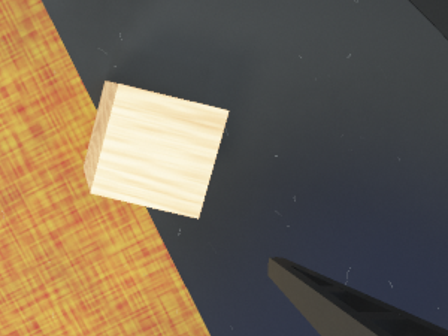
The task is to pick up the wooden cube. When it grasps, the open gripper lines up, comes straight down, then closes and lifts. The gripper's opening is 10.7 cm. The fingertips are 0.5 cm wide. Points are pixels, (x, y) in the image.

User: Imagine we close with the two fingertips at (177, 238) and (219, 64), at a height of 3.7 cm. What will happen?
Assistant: It's held firmly, and lifts cleanly.
